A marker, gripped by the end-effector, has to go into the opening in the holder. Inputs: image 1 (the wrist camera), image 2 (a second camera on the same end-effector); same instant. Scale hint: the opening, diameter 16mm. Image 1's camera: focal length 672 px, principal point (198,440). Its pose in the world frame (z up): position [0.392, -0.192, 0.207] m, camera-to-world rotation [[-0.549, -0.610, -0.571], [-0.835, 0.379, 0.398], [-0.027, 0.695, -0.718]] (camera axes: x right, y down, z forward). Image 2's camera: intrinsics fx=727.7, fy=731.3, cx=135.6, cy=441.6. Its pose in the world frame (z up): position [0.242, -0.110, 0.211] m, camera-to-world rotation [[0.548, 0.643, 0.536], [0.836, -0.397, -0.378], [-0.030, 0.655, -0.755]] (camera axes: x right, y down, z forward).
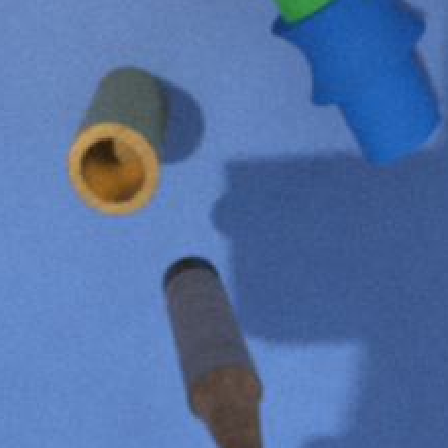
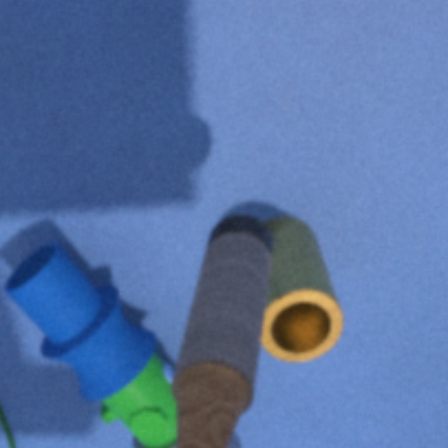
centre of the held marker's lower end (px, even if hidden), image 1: (190,282)
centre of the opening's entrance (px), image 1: (112,171)
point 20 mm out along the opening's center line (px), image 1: (102,208)
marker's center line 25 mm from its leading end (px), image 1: (204,328)
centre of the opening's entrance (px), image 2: (300,328)
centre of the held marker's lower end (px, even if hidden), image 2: (241,242)
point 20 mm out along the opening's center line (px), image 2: (312,372)
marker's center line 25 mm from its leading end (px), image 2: (228,304)
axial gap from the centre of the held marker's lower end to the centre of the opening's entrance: 6 mm
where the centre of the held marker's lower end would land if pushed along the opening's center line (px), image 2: (239,231)
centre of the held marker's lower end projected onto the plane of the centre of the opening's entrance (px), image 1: (191,270)
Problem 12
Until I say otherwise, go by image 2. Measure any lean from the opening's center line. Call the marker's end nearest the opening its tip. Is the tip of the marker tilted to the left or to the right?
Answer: The tip is tilted to the right.
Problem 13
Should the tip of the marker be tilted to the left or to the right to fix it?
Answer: The tip should be tilted to the left.
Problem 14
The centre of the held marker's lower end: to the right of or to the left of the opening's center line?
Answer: left
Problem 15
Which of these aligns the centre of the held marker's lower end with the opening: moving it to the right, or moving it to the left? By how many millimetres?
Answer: 10 mm right
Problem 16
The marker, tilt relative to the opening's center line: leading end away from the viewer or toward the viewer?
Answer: toward
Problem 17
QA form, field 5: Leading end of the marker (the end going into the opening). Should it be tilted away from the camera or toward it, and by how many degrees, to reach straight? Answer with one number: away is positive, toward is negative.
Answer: 2°
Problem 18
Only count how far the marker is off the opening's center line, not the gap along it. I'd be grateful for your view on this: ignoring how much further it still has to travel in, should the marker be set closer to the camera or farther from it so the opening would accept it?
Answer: farther
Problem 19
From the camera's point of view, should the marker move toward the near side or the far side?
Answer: Toward the far side.
